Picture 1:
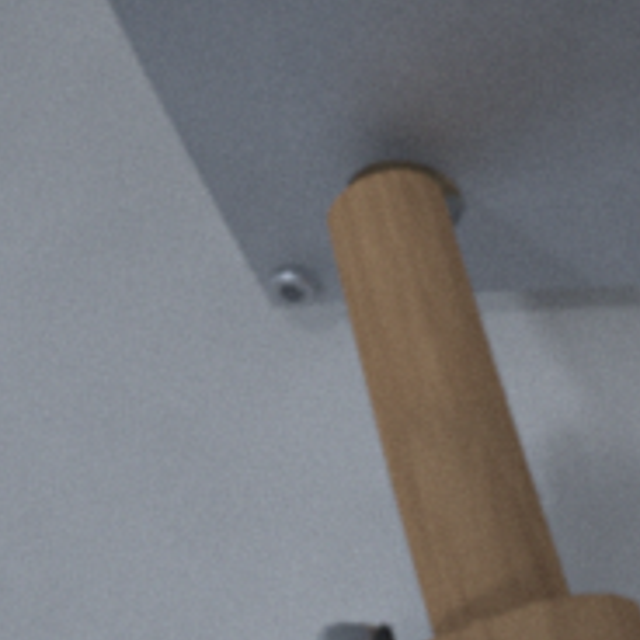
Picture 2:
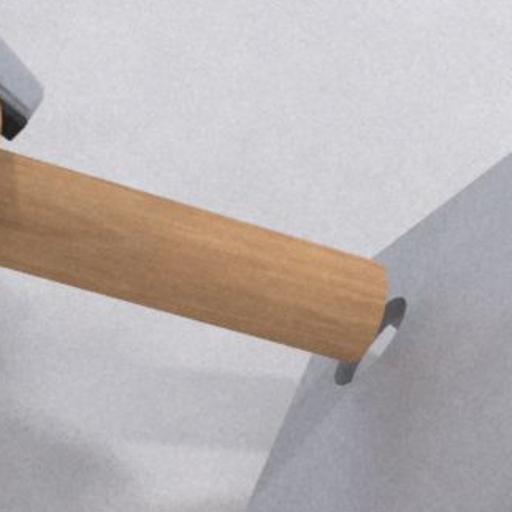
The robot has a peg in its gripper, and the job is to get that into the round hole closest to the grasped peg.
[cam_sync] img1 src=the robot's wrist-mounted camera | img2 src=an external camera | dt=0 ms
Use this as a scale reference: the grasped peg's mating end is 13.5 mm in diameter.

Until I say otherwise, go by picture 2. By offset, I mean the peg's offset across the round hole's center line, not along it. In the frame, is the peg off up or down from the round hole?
up
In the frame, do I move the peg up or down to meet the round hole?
down
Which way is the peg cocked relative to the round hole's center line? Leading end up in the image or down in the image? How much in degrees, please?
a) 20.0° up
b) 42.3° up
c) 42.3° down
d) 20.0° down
a
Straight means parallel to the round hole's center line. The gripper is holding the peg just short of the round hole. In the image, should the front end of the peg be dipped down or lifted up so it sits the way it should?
down
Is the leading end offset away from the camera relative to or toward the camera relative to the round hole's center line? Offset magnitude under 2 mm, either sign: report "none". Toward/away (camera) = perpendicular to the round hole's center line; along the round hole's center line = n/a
none
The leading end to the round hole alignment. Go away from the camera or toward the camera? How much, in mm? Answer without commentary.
away, 1.0 mm
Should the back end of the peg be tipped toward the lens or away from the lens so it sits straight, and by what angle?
Away from the lens, 7.6°
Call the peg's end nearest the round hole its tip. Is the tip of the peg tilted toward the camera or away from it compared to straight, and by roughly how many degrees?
Away from the camera, 7.6°
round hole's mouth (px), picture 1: (404, 202)
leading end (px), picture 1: (385, 211)
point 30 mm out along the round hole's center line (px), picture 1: (360, 418)
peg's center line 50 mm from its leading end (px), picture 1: (505, 625)
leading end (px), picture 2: (362, 312)
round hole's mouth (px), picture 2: (370, 341)
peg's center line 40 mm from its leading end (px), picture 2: (66, 226)
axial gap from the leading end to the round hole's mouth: 3.5 mm
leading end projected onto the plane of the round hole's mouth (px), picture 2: (383, 328)
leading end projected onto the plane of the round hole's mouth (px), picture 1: (390, 189)
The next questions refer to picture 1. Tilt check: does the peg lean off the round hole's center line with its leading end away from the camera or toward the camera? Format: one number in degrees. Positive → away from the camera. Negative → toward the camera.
0.0
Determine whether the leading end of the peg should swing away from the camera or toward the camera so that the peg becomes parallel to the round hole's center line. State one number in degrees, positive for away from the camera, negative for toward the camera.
0.0
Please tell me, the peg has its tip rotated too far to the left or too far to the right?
Too far to the left.
